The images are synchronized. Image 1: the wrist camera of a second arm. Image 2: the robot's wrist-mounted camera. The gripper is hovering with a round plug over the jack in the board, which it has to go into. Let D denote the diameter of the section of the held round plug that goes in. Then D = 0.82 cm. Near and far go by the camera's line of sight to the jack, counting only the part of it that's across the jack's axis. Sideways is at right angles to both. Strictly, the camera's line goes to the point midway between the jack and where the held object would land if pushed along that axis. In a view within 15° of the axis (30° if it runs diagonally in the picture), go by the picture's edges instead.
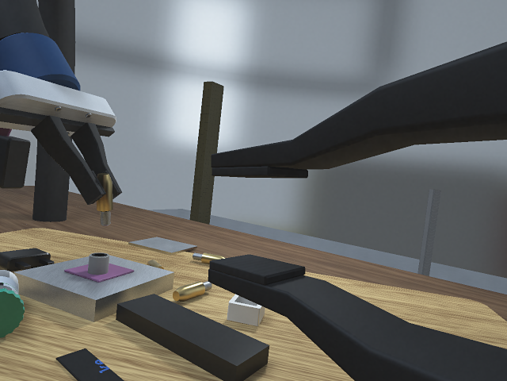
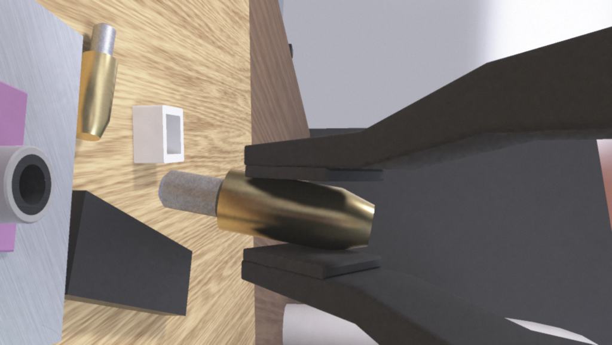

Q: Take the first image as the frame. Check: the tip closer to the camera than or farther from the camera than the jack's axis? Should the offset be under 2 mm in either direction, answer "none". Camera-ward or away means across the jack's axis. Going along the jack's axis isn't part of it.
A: closer

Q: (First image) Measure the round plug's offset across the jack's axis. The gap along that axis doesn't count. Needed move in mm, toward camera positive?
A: -3.2 mm

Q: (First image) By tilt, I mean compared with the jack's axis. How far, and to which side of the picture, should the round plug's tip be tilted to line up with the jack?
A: 7° to the left

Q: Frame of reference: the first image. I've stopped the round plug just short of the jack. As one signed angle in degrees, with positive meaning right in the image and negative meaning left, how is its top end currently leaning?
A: -7°

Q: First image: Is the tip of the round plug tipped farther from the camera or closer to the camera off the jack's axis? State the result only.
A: farther
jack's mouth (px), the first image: (99, 254)
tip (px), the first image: (105, 224)
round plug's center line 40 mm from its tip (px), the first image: (103, 179)
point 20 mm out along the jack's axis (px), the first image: (101, 232)
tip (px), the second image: (164, 187)
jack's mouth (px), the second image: (32, 184)
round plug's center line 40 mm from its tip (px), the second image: (349, 221)
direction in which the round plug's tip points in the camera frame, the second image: [-0.98, -0.17, 0.11]
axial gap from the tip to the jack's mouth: 27.2 mm
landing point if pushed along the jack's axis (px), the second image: (44, 187)
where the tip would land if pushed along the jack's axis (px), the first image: (102, 255)

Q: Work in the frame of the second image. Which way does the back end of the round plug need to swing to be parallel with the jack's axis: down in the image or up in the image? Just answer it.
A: up

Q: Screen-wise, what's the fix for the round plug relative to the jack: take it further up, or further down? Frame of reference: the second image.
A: Take it further up on the screen.

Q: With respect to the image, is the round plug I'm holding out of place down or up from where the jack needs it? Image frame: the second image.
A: down
